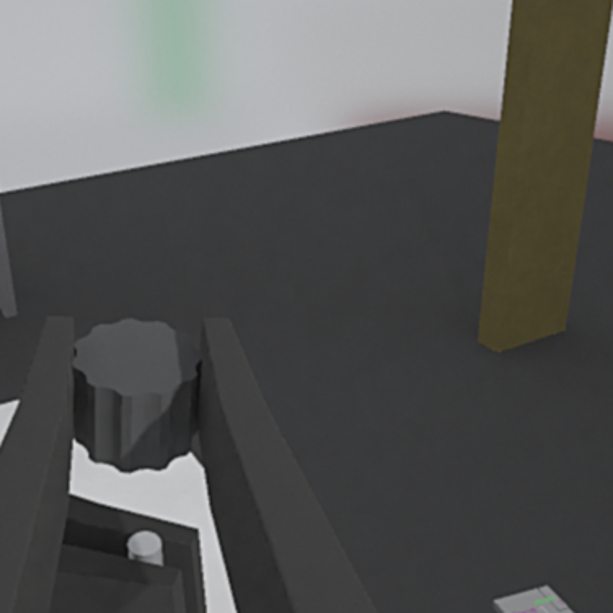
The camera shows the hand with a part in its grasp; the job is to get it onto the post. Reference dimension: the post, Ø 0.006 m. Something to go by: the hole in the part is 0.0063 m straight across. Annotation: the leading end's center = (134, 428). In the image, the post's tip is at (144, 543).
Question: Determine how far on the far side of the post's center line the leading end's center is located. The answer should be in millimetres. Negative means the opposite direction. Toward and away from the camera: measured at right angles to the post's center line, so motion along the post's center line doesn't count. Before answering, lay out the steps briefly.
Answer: Leading end at (134, 428), post at (144, 543)
Gap along the axis ≈ 22.7 mm
Pushed straight on, it lands at (143, 534)
Its miss has a component of 9.2 px away from the camera
Scale that way ≈ 3.9 px/mm
Offset = 9.2 / 3.9 = 2.4 mm
=> 2.4
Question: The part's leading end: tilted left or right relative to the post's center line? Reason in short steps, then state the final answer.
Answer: Leading end at (134, 428)
10 mm back along its center line: (136, 382)
If it were straight, that would be at (130, 377)
The difference has a component of 5.0 px right
At about 5.89 px/mm, that's 5.0 / 5.89 = 0.8 mm
Its rear end leans asin(0.8 / 10) = 5° that way, so its leading end points left
=> left
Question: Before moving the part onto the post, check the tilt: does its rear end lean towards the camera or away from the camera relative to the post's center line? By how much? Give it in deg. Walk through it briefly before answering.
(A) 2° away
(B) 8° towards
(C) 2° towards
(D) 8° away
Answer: If it were straight, the part would be seen about 57° from end-on
It's seen about 49° from end-on
Its rear end leans 57 - 49 = 8° towards the camera, so its leading end points away from the camera
=> B
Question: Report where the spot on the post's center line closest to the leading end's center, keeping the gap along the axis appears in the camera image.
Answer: (135, 436)
